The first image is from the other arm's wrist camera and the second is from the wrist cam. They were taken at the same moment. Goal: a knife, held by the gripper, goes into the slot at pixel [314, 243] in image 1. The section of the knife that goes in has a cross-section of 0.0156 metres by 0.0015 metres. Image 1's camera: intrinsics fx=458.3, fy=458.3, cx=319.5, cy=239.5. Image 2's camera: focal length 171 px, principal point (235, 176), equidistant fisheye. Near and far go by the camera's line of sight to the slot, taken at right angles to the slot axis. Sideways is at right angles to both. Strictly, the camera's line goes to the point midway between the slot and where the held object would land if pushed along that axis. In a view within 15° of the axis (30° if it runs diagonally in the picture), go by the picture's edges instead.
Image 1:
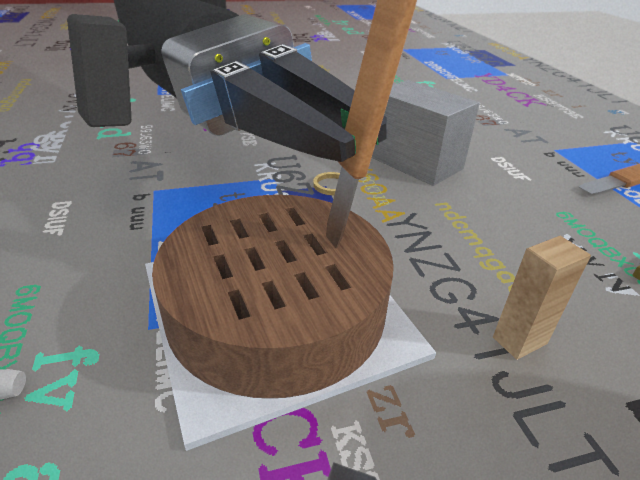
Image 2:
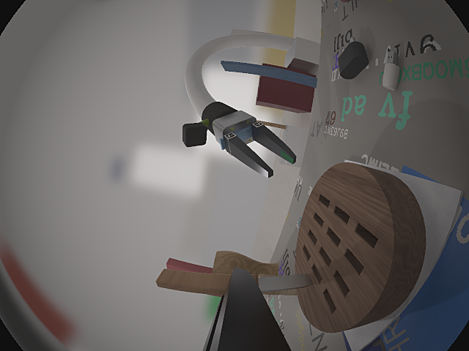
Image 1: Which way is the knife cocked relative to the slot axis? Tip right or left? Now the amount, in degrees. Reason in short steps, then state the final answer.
Tip at (331, 242)
50 mm back along its center line: (353, 159)
If it were straight, that would be at (336, 160)
The difference has a component of 17.8 px right
At about 2.02 px/mm, that's 17.8 / 2.02 = 8.8 mm
Its tail end leans asin(8.8 / 50) = 10° that way, so its tip points left
Answer: 10° left

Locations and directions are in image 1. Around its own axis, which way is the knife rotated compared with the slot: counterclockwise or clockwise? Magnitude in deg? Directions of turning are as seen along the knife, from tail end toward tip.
1° counterclockwise

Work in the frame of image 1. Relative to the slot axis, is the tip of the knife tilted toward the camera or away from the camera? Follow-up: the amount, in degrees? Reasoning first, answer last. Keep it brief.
Tip at (331, 242)
50 mm back along its center line: (353, 159)
If it were straight, that would be at (336, 160)
The difference has a component of 4.0 px away from the camera
At about 0.92 px/mm, that's 4.0 / 0.92 = 4.3 mm
Its tail end leans asin(4.3 / 50) = 5° that way, so its tip points toward the camera
Answer: 5° toward

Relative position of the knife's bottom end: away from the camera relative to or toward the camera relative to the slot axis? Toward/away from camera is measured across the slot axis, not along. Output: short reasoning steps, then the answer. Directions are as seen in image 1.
Image 1: tip at (331, 242), slot at (314, 243)
Image 2: tip at (310, 279), slot at (316, 273)
Let g be the gap along the axis, d the offset away from image 1's camera, and s the offset to the right in image 1
s ≈ 9.2 mm
In image 1 it looks 0.9 mm out along the axis: 0.8 g + 0.6 d - 0.01 s = 0.9
In image 2 it looks 4.8 mm across the axis (down is positive): 0.92 d + 0.38 s = 4.8
Solving: g = 0.2 mm, d = 1.4 mm
Answer: away

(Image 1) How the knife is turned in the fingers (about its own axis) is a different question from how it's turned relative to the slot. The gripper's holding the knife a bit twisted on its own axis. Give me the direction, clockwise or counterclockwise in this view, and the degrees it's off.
Clockwise, 11°

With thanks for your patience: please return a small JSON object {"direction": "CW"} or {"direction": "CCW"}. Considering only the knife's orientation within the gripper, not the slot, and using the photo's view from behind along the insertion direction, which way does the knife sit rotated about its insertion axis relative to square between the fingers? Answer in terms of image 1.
{"direction": "CW"}
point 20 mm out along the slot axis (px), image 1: (315, 213)
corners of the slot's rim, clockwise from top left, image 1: (303, 234), (312, 232), (326, 252), (317, 254)
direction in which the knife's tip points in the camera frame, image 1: [-0.21, 0.83, 0.52]
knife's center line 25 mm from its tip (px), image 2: (281, 282)
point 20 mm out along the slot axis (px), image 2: (293, 273)
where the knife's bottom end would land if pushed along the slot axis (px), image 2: (311, 279)
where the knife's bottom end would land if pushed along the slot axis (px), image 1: (331, 242)
